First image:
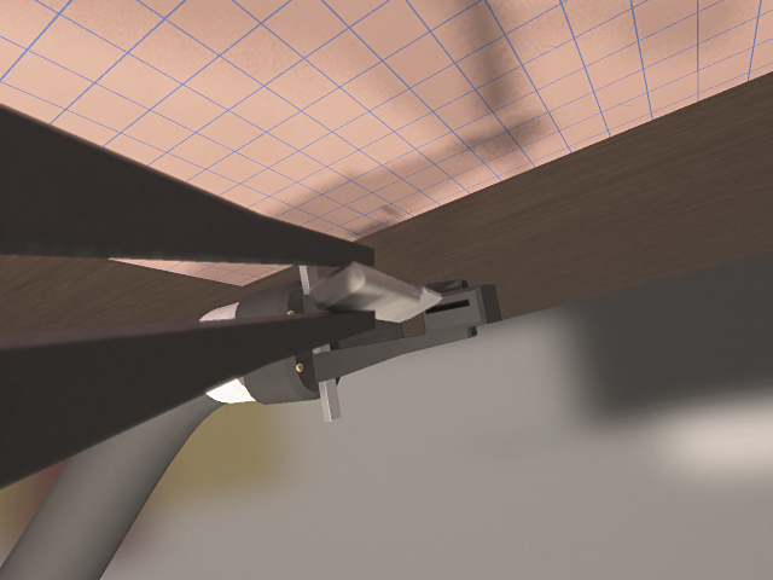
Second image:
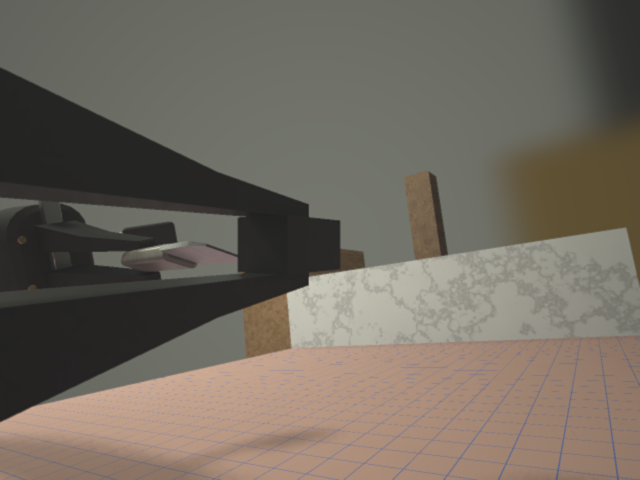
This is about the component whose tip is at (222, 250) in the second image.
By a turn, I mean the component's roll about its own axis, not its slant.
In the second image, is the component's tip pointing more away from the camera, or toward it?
Toward

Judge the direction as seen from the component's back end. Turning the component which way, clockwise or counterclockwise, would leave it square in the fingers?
Clockwise

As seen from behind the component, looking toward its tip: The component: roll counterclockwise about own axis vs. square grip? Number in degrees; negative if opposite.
28.8
